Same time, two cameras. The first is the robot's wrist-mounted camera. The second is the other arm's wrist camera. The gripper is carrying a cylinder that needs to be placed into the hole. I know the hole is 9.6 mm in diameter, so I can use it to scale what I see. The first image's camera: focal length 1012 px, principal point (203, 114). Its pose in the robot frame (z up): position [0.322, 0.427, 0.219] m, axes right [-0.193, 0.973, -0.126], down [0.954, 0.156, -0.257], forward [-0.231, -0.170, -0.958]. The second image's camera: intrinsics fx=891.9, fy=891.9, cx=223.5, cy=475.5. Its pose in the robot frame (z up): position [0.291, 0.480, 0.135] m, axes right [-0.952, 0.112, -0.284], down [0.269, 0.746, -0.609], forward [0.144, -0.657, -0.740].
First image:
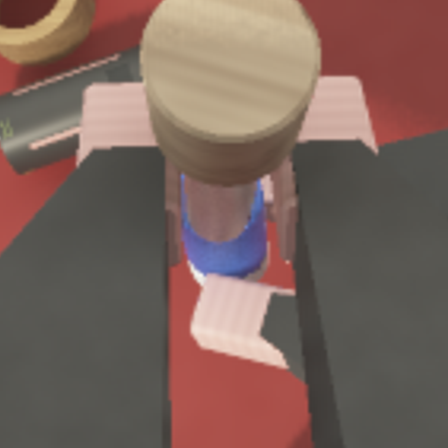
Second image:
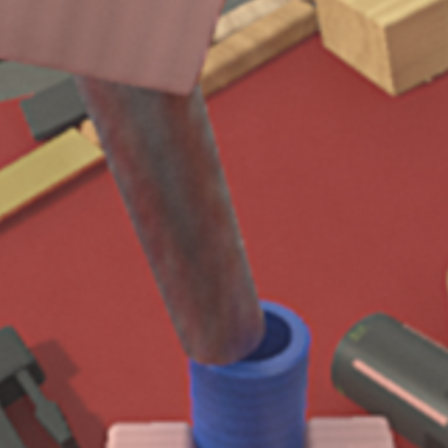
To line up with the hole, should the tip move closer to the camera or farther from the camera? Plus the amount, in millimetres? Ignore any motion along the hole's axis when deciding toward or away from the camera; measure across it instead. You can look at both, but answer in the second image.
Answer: 1 mm farther
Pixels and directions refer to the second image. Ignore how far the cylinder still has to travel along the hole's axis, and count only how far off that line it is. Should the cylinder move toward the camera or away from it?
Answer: away
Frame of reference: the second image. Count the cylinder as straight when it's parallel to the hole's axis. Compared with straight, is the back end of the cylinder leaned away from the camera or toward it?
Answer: Toward the camera
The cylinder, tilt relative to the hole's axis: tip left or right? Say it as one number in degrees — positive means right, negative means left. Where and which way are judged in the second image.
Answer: 12
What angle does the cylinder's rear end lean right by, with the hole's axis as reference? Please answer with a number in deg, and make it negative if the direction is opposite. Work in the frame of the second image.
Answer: -12
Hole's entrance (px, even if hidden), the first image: (217, 195)
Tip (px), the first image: (218, 210)
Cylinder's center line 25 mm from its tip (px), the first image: (221, 171)
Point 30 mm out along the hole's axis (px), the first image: (198, 87)
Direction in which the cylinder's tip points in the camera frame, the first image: [0.00, 0.28, 0.96]
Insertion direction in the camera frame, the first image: [0.09, 0.51, 0.86]
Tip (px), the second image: (222, 331)
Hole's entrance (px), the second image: (248, 334)
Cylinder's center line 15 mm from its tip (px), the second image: (186, 225)
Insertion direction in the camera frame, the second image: [0.02, 0.68, 0.74]
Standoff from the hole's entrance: 1 mm
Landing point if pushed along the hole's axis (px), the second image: (222, 341)
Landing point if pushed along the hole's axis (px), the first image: (219, 214)
